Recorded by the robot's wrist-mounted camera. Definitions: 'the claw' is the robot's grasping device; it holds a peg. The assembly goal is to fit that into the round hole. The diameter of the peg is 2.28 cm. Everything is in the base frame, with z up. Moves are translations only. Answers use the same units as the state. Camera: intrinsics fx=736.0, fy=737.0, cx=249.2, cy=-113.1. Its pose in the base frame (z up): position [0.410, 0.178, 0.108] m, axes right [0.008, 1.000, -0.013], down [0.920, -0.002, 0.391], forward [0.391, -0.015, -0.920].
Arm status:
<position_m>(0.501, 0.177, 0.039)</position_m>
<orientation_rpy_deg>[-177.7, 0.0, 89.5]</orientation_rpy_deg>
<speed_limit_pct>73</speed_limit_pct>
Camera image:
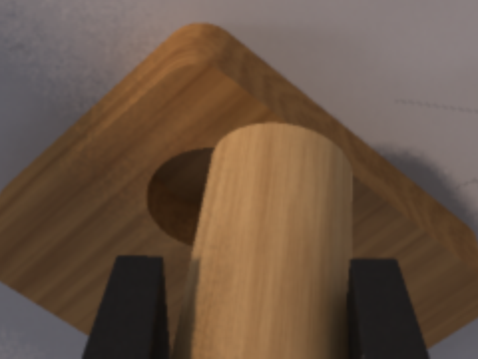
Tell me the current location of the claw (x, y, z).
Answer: (0.501, 0.177, 0.039)
